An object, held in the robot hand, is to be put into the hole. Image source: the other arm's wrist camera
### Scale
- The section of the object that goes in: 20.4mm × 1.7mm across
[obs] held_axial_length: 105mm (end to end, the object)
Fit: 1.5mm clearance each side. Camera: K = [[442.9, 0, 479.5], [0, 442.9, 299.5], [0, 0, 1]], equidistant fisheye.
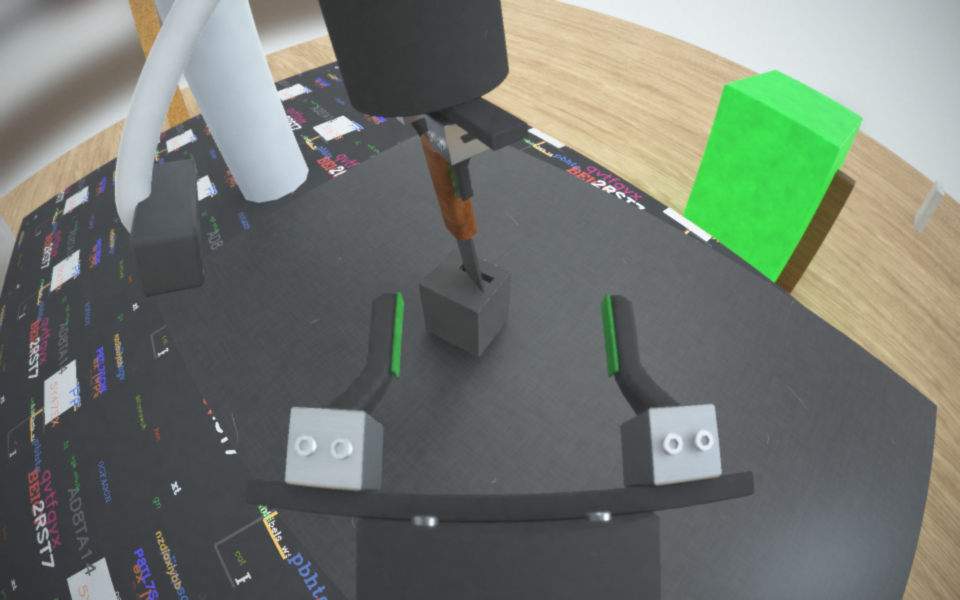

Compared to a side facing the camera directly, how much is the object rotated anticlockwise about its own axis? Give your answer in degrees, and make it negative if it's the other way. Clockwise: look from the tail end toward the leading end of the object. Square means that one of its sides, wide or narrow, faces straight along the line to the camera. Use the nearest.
20
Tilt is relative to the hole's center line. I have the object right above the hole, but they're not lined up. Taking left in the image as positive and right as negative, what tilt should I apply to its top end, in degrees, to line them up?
-8°
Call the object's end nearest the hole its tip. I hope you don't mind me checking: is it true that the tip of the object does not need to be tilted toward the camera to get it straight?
No
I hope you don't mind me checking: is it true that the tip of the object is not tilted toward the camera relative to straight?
Yes
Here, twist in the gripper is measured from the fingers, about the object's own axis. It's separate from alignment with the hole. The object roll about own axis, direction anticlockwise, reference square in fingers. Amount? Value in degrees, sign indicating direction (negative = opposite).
0
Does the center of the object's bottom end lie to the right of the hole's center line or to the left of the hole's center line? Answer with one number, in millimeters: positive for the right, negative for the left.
-0.4
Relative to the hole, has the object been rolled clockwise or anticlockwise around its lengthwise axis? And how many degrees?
27 deg clockwise
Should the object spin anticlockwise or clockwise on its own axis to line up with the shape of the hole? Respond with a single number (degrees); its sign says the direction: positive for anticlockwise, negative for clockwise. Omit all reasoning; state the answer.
27
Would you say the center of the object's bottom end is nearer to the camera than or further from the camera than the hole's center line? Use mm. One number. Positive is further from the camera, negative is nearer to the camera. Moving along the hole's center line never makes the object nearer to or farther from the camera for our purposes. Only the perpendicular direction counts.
-8.8
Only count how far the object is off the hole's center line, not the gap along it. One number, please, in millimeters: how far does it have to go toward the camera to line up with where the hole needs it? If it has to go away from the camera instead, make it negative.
-8.8 mm
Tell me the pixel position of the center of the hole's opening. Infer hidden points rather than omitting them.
(475, 272)
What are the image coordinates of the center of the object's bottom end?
(475, 282)
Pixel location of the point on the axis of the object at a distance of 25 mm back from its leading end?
(468, 255)
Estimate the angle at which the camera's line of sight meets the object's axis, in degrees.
39
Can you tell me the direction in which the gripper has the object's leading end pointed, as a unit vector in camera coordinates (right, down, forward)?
[0.15, 0.58, 0.80]
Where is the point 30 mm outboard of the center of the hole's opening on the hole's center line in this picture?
(475, 236)
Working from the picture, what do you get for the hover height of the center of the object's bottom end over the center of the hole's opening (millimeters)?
0.6
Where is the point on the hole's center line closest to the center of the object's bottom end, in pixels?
(475, 272)
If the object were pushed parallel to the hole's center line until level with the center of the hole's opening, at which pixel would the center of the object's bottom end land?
(475, 283)
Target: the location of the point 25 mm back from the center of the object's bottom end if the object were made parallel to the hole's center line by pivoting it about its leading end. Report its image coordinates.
(474, 252)
